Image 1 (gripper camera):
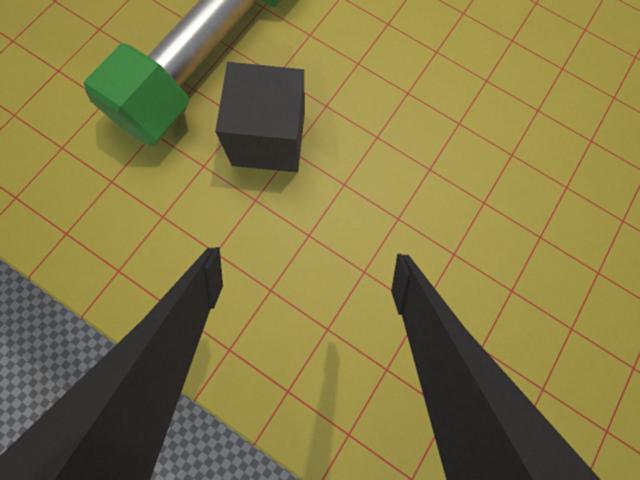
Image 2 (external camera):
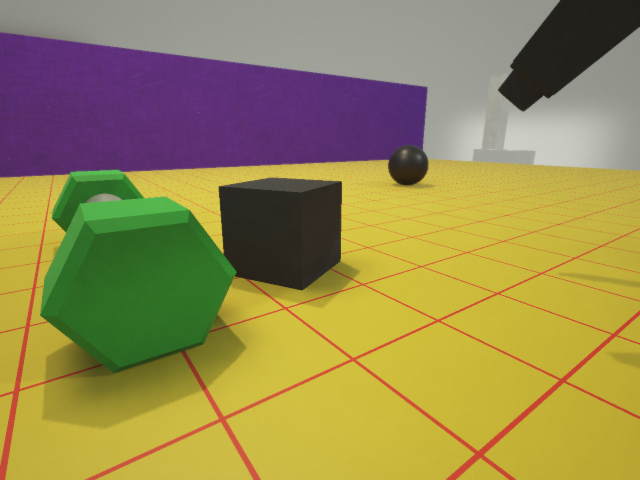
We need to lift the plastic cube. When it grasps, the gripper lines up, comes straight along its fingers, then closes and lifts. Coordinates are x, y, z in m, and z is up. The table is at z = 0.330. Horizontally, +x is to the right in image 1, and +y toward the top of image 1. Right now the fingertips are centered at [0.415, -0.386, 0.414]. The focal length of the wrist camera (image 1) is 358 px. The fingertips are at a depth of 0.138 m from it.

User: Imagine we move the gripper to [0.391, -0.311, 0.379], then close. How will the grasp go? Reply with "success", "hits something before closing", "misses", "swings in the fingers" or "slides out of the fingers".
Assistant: misses

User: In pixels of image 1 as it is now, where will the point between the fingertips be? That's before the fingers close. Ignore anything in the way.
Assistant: [263, 137]

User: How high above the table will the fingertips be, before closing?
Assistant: 0.049 m

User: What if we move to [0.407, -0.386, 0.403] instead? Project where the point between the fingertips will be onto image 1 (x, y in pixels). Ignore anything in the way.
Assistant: [290, 273]

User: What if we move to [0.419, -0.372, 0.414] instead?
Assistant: [319, 236]

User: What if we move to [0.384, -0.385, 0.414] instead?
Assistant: [228, 268]
